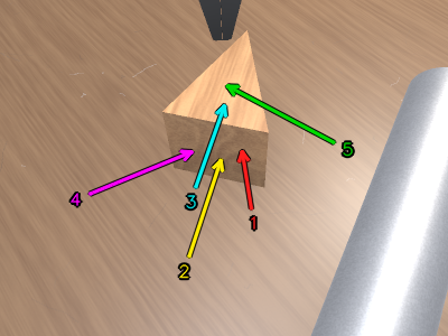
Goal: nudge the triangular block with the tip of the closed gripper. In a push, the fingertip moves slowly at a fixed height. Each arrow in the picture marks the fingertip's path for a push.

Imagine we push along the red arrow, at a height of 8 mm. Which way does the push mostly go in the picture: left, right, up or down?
up

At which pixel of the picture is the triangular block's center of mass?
(227, 119)

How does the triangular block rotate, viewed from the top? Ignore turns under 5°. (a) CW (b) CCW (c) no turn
b
